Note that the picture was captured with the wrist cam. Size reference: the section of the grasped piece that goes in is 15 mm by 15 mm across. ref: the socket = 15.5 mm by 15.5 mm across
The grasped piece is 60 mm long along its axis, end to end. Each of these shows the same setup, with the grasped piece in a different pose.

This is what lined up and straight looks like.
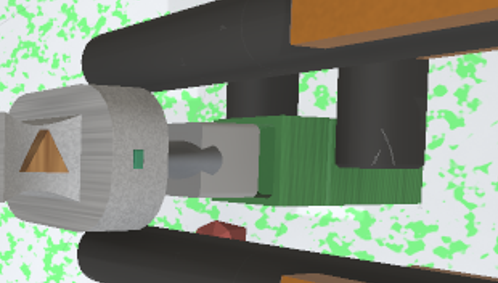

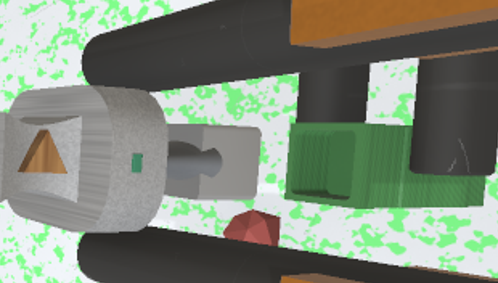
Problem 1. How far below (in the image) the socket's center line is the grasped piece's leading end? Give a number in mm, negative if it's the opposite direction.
0.0
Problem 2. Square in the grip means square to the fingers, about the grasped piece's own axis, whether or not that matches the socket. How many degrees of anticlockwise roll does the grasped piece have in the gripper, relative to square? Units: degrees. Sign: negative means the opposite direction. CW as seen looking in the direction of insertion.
-3
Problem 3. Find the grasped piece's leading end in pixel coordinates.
(232, 161)
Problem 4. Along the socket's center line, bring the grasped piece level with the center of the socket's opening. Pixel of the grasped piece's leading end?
(321, 163)

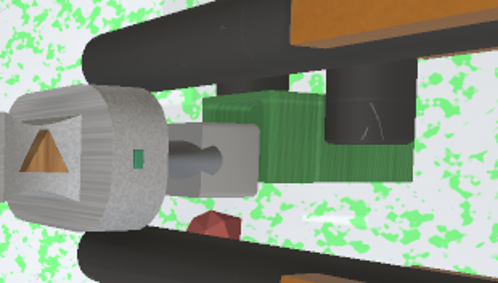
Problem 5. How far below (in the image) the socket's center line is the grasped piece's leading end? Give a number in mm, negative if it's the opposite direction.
4.9
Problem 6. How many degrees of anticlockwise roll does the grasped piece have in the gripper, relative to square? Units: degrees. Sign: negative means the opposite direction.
0
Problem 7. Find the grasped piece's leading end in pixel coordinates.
(231, 160)
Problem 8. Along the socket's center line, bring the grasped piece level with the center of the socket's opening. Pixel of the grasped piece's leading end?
(232, 160)

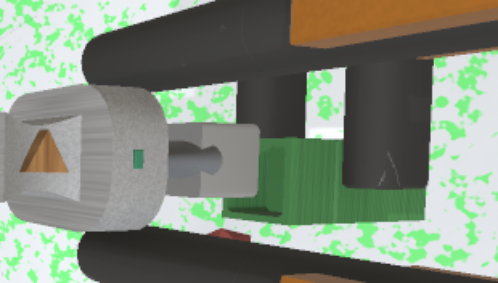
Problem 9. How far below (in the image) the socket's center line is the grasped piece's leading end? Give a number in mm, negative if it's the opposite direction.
-4.3
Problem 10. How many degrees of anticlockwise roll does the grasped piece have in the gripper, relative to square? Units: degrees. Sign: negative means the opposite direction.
0
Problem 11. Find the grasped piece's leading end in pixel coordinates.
(231, 160)
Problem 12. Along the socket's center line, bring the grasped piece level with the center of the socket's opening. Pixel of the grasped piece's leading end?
(266, 161)

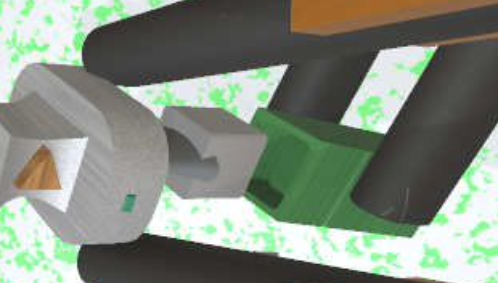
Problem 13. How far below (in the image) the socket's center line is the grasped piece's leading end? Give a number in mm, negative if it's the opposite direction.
-0.8
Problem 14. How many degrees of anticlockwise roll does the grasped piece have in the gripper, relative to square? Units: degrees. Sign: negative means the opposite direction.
-27
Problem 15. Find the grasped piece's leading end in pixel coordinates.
(232, 152)
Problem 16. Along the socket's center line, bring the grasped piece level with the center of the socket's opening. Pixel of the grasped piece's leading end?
(259, 157)

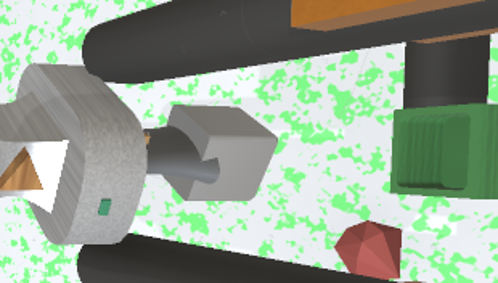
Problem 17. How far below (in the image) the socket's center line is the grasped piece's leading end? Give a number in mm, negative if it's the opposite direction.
1.0
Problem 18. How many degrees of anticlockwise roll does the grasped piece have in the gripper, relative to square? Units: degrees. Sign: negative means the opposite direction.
-29
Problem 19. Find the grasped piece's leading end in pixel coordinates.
(246, 153)
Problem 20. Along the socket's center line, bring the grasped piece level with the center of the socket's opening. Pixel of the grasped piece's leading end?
(395, 155)

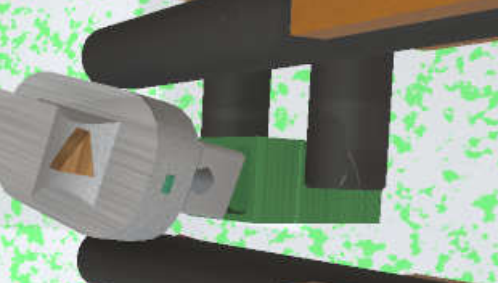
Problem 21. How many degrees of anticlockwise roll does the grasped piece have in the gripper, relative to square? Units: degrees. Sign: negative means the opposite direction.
-15
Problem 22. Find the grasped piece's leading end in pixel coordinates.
(207, 177)
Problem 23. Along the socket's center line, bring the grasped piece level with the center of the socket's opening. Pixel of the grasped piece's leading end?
(219, 178)

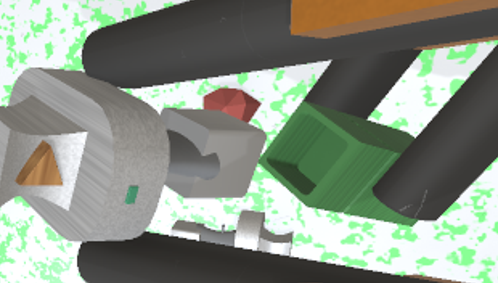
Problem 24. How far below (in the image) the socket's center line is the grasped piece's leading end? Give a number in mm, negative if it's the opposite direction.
3.9
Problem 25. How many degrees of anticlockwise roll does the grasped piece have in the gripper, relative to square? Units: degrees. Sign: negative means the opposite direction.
-22
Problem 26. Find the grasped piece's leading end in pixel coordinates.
(232, 153)
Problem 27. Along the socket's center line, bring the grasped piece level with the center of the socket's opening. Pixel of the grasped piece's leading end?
(318, 172)
